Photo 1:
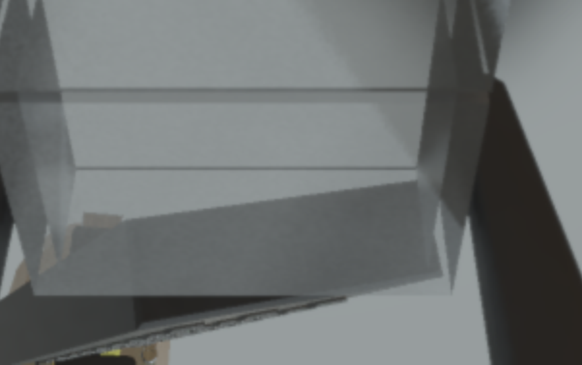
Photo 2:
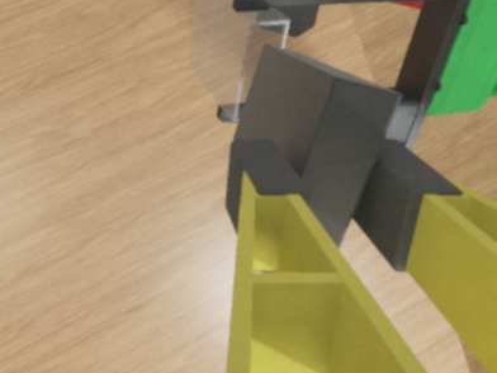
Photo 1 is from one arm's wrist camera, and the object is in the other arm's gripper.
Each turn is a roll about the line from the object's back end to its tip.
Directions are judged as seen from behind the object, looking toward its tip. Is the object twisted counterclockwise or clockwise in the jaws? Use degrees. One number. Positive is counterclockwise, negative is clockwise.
-14.9
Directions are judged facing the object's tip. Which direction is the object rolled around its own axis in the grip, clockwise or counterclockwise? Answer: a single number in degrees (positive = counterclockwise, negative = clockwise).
14.9
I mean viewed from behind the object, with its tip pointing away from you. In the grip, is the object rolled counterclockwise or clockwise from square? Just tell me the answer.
clockwise
